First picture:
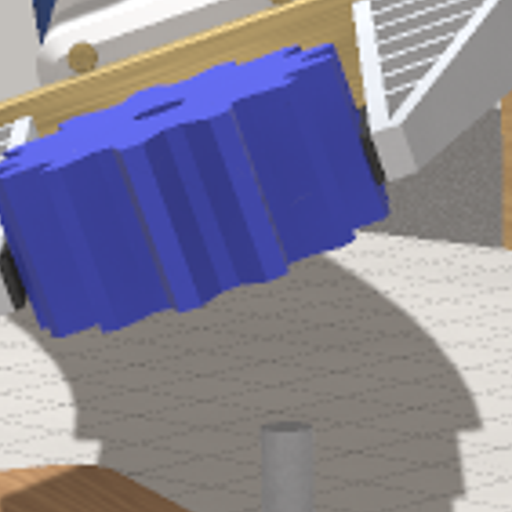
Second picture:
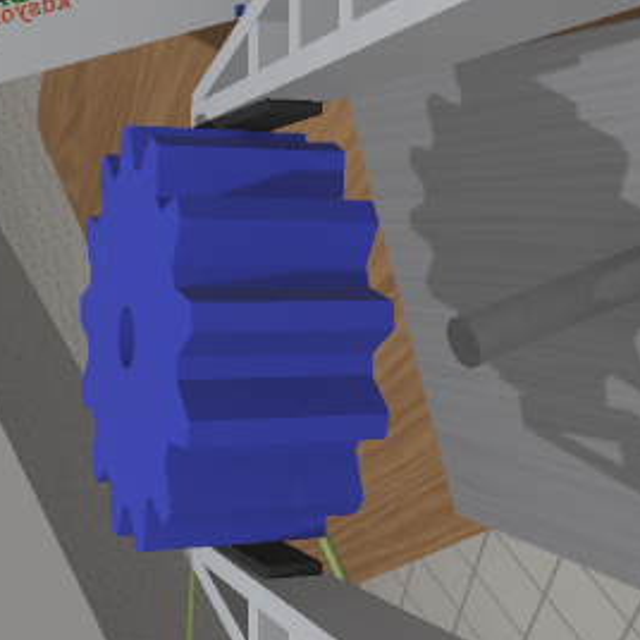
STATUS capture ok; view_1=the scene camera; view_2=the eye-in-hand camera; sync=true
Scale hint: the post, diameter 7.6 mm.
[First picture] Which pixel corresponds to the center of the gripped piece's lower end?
(216,266)
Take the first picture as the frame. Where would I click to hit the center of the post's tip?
(286,426)
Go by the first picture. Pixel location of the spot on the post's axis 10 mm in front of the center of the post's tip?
(284,357)
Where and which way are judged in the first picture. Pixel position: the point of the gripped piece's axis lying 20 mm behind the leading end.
(168,134)
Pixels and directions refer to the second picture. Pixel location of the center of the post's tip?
(463,343)
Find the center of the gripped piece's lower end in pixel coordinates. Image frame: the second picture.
(300,334)
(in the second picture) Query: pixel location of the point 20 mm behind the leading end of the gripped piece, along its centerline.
(154,336)
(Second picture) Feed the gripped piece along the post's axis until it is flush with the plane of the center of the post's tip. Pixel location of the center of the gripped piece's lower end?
(445,279)
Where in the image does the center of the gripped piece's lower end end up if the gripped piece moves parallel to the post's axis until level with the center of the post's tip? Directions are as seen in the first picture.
(221,427)
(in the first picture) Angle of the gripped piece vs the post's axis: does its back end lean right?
No
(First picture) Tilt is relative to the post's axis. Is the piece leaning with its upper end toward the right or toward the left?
Its upper end is leaning toward the left.
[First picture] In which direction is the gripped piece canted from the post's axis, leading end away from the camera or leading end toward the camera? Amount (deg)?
Away, 1°
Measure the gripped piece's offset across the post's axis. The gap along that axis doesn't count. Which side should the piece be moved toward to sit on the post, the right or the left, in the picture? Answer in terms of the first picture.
right
